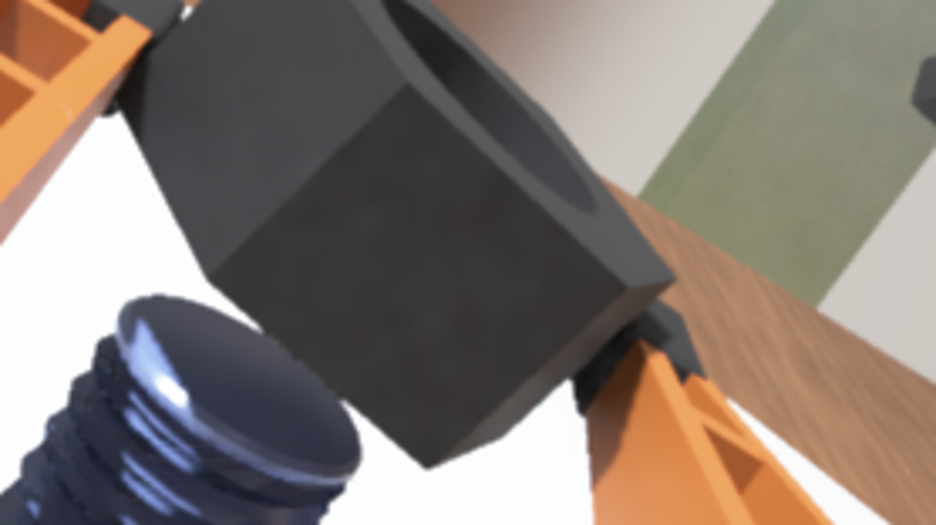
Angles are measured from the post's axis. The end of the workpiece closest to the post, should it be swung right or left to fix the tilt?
It should be swung right.
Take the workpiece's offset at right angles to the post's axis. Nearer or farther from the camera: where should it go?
nearer
